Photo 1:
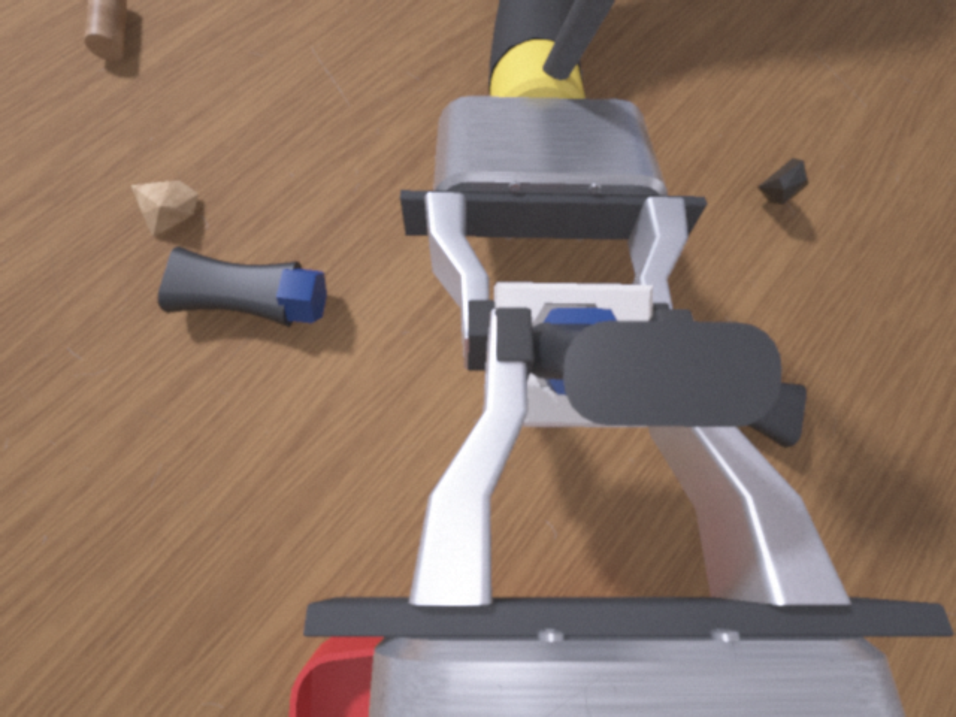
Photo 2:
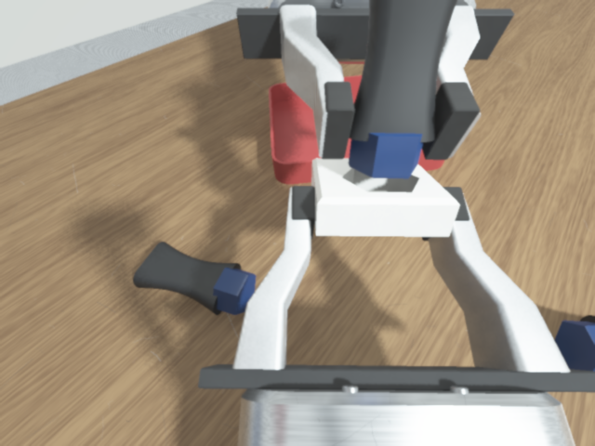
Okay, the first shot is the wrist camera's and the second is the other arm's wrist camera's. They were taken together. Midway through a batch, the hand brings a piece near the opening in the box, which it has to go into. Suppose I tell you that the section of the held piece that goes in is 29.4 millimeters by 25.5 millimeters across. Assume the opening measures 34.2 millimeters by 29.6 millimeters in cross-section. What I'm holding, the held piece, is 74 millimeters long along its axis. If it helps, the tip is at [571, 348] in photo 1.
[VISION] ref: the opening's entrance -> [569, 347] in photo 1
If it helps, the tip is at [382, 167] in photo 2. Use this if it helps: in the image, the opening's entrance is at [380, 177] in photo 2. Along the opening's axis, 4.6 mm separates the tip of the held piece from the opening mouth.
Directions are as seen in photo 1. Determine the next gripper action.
It's lined up and straight, so push it straight in.

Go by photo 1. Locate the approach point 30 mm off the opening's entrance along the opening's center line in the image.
[594, 353]

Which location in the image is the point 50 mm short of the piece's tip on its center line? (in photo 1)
[623, 361]

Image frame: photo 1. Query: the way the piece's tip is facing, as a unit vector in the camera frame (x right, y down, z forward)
[-0.01, -0.06, 1.00]

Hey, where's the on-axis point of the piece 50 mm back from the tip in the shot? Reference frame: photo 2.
[408, 24]

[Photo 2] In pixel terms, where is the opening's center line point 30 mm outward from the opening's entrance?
[393, 103]

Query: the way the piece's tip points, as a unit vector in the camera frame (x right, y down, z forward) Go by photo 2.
[-0.01, 0.86, 0.51]

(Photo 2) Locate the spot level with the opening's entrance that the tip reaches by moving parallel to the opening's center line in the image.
[380, 177]

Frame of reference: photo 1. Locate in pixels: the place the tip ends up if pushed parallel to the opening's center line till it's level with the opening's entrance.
[568, 348]

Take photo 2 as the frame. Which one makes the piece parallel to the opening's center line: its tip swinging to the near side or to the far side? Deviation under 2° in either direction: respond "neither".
neither
